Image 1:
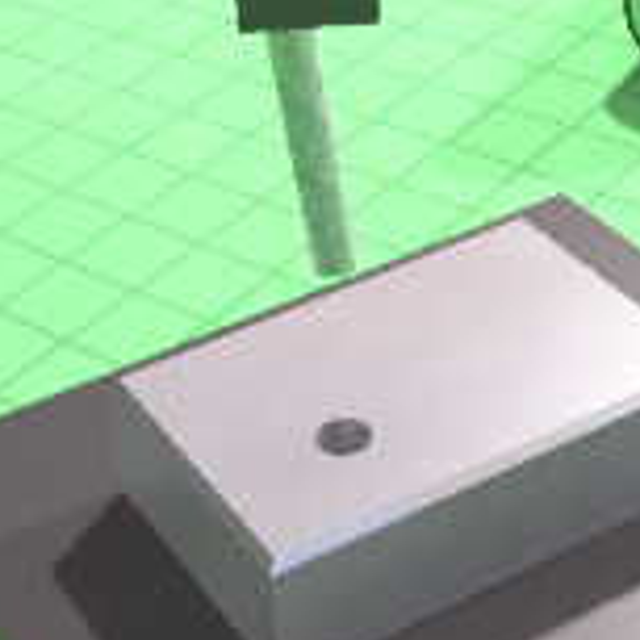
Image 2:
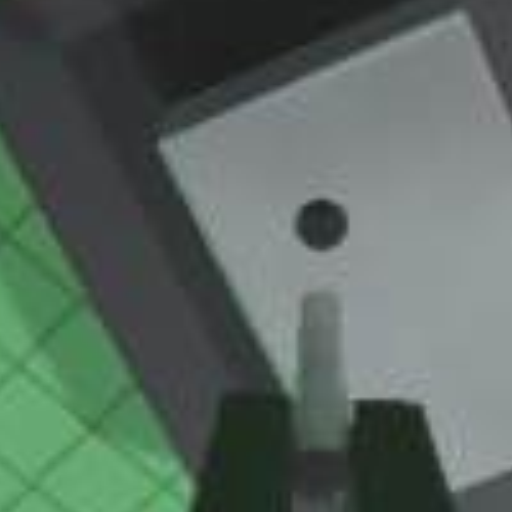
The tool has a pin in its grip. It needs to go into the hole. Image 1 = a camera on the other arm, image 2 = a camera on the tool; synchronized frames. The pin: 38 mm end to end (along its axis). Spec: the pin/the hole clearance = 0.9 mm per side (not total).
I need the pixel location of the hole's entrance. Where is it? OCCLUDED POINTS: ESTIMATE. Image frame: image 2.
[321, 225]
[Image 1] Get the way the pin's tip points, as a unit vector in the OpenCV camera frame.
[0.17, 0.85, 0.50]
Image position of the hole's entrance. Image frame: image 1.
[343, 436]
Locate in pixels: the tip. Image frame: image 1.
[335, 265]
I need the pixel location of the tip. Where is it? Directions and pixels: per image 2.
[321, 309]
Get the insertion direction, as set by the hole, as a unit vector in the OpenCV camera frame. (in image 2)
[0.00, -0.35, 0.94]
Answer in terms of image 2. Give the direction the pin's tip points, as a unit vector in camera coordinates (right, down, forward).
[0.01, -0.26, 0.97]
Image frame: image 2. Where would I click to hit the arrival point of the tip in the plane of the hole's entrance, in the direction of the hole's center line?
[319, 230]
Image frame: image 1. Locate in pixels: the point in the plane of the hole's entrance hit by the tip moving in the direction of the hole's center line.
[350, 437]
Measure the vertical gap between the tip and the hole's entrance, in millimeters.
21.9 mm
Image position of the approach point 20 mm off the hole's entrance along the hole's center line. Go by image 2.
[323, 296]
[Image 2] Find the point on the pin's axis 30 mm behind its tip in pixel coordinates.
[320, 430]
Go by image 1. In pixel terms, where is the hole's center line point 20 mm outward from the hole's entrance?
[330, 280]
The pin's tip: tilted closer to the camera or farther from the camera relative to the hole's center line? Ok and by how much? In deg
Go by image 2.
Farther, 6°
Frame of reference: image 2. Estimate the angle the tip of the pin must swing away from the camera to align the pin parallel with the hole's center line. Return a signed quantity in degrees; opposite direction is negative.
-6
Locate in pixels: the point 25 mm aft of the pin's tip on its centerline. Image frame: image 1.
[292, 53]
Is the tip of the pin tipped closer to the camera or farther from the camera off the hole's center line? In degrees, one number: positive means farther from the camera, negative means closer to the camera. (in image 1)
1
